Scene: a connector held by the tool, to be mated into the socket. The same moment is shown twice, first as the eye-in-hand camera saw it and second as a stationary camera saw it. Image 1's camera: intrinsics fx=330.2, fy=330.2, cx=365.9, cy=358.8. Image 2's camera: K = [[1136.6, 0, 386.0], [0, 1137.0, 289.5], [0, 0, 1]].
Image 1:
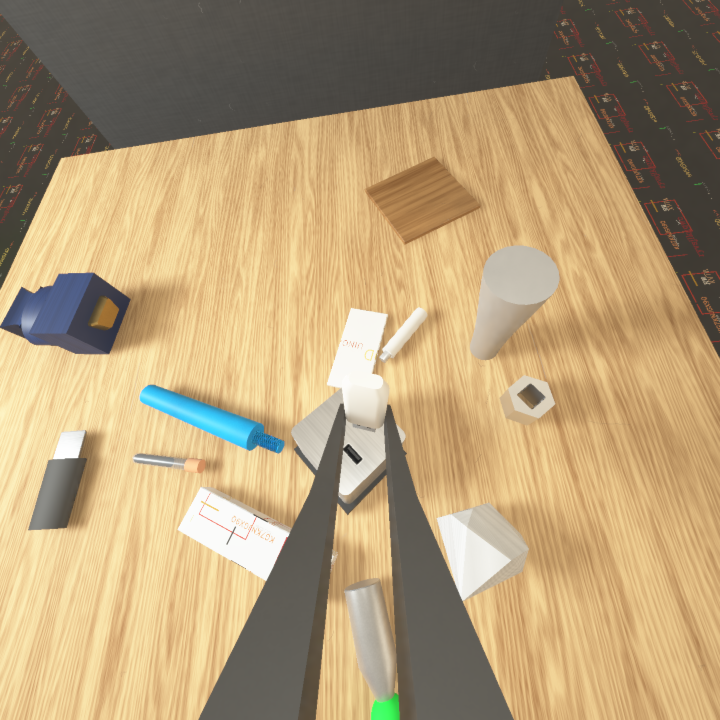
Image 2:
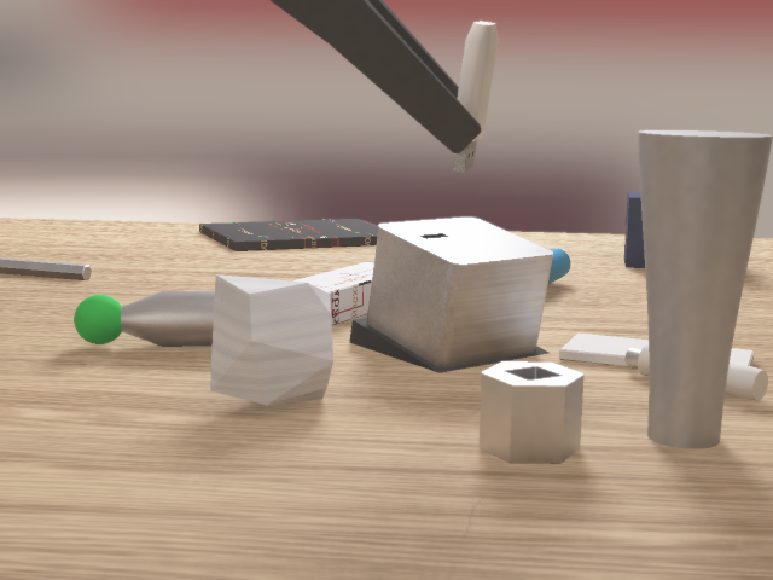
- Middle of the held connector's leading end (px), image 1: (364, 425)
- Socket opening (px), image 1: (352, 454)
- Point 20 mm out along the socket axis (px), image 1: (351, 444)
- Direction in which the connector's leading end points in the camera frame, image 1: [-0.01, 0.50, 0.87]
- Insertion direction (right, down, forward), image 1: [-0.01, 0.50, 0.87]
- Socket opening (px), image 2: (434, 236)
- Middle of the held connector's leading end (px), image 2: (462, 168)
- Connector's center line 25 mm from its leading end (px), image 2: (472, 101)
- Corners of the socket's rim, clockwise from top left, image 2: (417, 235), (442, 233), (450, 236), (425, 239)
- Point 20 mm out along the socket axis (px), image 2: (441, 186)
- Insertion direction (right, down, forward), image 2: [-0.12, 0.94, 0.32]
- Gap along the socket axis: 29.3 mm
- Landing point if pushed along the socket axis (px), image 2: (451, 243)
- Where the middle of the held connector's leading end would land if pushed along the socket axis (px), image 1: (364, 441)
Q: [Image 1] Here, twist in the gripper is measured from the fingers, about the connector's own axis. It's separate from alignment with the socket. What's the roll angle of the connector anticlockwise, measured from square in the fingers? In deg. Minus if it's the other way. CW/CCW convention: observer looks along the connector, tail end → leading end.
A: -12
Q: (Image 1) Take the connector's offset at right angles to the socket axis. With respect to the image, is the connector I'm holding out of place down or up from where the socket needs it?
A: up
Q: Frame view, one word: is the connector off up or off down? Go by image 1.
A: up
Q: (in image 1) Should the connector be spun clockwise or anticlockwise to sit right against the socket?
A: clockwise
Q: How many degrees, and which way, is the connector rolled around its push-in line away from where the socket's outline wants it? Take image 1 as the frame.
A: 33° counterclockwise.
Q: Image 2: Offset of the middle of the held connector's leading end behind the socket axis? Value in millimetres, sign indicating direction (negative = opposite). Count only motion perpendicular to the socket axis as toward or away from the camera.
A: -7.0
